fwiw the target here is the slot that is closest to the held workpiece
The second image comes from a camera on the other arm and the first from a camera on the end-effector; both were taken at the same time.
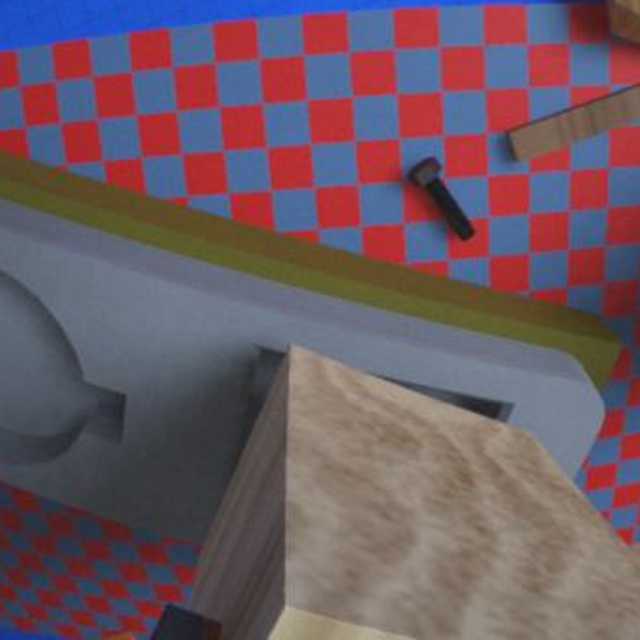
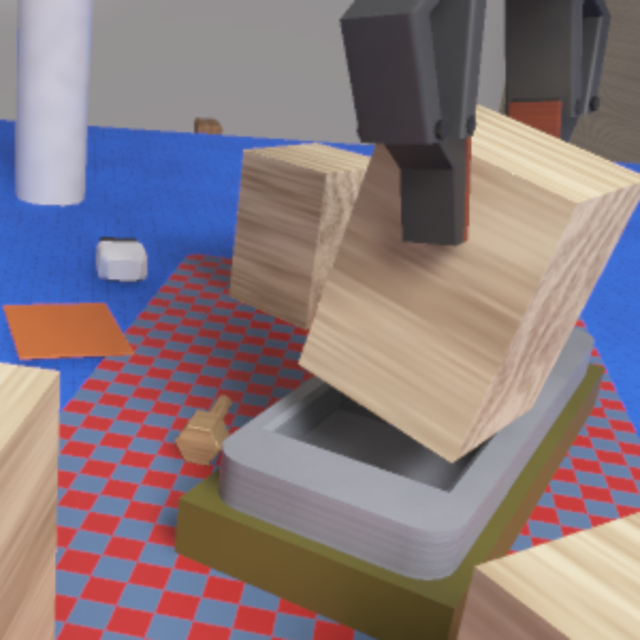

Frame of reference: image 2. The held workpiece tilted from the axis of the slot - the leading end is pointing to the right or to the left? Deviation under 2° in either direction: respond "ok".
Left
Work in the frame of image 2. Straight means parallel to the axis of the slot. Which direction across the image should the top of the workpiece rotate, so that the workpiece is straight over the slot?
Left
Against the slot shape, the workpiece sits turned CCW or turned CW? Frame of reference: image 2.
CW
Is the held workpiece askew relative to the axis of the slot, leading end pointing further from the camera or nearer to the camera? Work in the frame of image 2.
Further
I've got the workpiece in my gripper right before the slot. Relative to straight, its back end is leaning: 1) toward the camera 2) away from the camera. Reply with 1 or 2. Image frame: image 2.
1
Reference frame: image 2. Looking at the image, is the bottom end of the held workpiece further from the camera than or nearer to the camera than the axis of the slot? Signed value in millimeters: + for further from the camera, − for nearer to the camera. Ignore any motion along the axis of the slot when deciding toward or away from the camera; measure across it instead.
-2.4
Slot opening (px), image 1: (352, 479)
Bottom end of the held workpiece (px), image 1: (362, 501)
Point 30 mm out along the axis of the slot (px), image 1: (354, 565)
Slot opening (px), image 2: (389, 423)
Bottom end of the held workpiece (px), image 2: (417, 386)
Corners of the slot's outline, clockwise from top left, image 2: (270, 427), (344, 372), (500, 419), (445, 487)
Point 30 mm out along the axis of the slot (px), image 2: (404, 341)
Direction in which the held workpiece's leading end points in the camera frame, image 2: [-0.25, 0.82, 0.51]
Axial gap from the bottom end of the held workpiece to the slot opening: 16.2 mm
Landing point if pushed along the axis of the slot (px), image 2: (409, 430)
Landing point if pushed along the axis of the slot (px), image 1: (361, 458)
